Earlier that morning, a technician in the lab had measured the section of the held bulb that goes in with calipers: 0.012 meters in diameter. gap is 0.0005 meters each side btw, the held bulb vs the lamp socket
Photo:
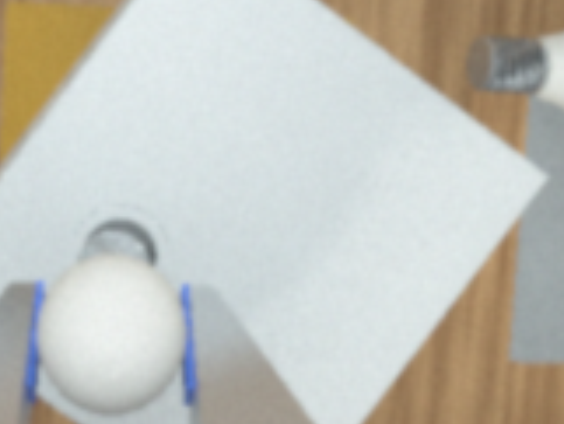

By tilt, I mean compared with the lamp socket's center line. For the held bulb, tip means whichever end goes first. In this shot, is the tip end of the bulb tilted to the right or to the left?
It's tilted to the right.

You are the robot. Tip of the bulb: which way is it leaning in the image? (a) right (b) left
a

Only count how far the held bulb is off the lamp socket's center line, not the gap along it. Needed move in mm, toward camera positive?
-2 mm

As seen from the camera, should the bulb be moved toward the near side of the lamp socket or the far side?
far

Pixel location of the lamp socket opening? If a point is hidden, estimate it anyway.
(119, 255)

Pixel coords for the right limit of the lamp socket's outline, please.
(156, 252)

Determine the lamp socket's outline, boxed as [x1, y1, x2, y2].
[82, 218, 156, 292]

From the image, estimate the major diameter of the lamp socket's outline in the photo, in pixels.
75

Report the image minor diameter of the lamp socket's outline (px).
73

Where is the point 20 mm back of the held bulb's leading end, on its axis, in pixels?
(112, 316)

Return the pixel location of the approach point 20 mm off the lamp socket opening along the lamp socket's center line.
(123, 301)

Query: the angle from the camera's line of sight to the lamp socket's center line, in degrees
19

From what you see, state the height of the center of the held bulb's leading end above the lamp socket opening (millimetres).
8

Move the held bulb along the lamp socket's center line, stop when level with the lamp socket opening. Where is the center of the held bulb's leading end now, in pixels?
(112, 247)

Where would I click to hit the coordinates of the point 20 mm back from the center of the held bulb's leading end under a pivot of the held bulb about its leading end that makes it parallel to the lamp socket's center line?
(116, 315)

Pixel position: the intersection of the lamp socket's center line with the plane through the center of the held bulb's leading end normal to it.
(121, 273)

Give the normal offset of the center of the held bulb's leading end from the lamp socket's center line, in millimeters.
2
